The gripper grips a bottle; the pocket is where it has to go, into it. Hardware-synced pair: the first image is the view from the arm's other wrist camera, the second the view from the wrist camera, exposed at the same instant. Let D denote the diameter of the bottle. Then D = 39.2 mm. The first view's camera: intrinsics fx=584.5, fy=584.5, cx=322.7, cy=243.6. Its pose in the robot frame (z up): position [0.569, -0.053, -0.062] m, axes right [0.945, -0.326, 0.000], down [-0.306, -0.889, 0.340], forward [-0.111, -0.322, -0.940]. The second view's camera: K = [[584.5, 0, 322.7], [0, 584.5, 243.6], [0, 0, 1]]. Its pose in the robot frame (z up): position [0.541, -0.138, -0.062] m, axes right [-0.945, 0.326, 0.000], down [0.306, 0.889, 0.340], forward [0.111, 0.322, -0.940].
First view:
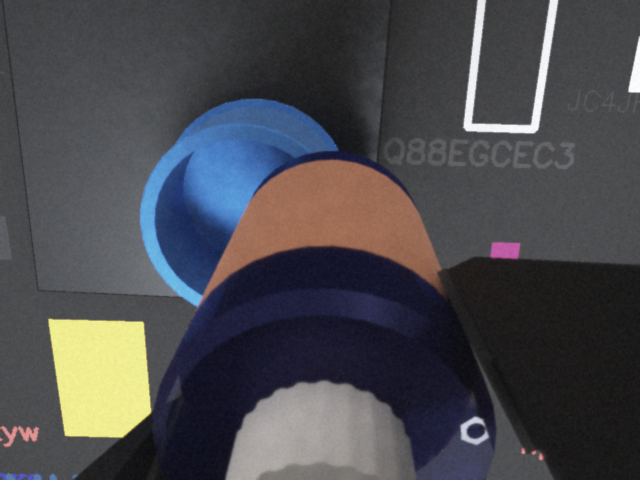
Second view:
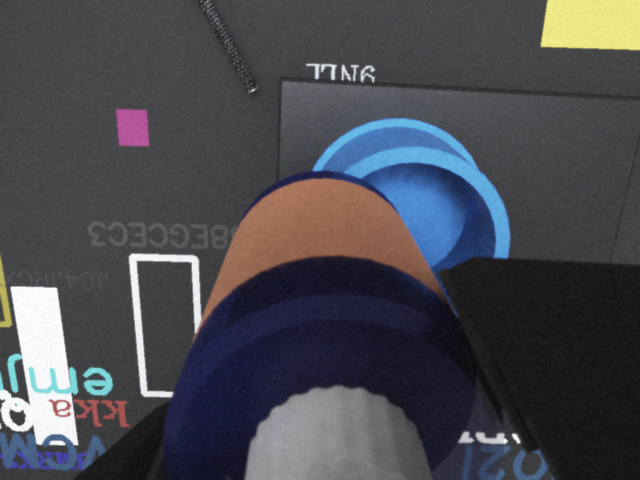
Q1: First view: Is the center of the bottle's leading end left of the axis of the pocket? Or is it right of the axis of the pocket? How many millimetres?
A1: 20 mm right
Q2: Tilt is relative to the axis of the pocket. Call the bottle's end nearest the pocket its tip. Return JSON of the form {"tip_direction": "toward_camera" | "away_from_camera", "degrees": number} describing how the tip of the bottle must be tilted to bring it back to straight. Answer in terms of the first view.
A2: {"tip_direction": "away_from_camera", "degrees": 1.7}
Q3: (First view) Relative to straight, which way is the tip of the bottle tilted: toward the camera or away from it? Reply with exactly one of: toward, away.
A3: toward
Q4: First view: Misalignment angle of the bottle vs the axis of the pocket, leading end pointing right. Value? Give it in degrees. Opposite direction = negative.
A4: 1.2
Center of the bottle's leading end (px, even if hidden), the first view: (331, 236)
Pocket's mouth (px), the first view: (243, 227)
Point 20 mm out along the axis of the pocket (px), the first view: (229, 259)
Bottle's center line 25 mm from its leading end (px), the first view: (329, 284)
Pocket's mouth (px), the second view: (408, 248)
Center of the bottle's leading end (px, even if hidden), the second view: (321, 254)
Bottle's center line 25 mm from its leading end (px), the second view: (324, 300)
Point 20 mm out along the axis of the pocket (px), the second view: (422, 282)
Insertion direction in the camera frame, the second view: [0.00, -0.34, 0.94]
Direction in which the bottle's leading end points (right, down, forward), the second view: [-0.03, -0.32, 0.95]
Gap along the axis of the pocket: 5 mm
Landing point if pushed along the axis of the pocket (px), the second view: (321, 247)
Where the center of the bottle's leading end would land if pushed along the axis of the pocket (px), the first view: (331, 228)
